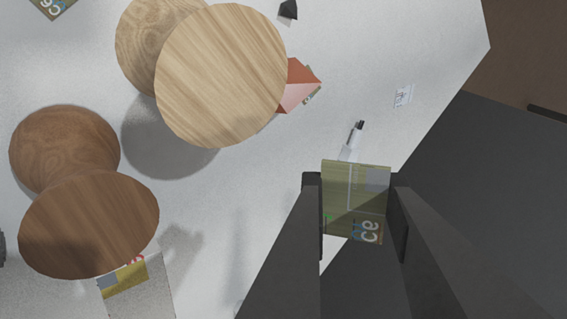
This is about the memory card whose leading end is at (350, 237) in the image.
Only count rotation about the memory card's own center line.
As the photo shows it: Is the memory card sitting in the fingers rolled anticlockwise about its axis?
no
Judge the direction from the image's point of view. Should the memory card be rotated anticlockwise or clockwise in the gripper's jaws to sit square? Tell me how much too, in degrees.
13° anticlockwise
